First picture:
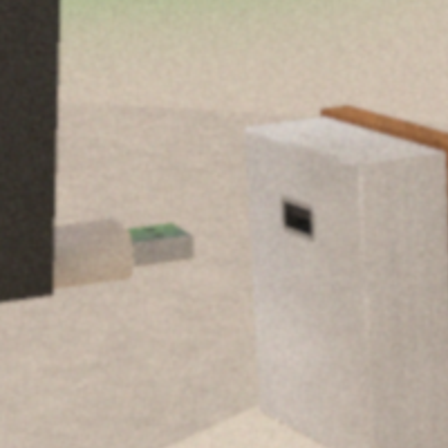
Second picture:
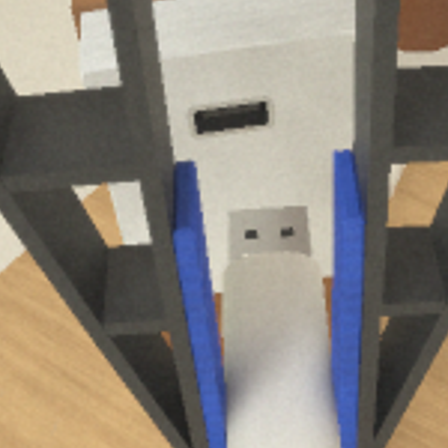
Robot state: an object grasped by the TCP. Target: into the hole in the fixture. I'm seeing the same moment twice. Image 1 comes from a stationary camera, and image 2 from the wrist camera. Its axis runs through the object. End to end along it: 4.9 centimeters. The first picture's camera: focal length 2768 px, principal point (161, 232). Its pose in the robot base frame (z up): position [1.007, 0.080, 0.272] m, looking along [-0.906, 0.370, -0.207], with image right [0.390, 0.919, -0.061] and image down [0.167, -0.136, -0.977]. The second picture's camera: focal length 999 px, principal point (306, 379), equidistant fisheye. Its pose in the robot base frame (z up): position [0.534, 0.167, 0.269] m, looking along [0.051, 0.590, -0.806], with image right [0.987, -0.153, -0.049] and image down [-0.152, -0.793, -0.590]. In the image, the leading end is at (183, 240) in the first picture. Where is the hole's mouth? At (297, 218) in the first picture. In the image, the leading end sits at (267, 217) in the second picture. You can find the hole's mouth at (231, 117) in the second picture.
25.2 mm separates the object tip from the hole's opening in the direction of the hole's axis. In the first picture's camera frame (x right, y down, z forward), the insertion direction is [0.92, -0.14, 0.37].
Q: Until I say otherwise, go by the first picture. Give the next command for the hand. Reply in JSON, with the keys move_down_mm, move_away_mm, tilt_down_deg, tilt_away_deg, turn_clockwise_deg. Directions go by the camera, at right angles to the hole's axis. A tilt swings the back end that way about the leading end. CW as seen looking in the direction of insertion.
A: {"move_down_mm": -0.9, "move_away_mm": 2.9, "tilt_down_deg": 1, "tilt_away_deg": -5, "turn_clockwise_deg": -2}
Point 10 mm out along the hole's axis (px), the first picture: (250, 225)
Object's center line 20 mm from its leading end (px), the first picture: (81, 253)
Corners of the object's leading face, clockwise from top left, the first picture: (172, 222), (193, 235), (194, 258), (174, 245)
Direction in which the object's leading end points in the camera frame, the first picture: [0.95, -0.12, 0.29]
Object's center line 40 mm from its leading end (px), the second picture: (283, 439)
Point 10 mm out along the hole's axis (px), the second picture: (237, 155)
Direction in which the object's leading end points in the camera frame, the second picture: [-0.07, -0.80, 0.59]
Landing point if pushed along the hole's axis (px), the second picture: (249, 116)
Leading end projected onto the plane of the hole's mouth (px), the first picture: (304, 222)
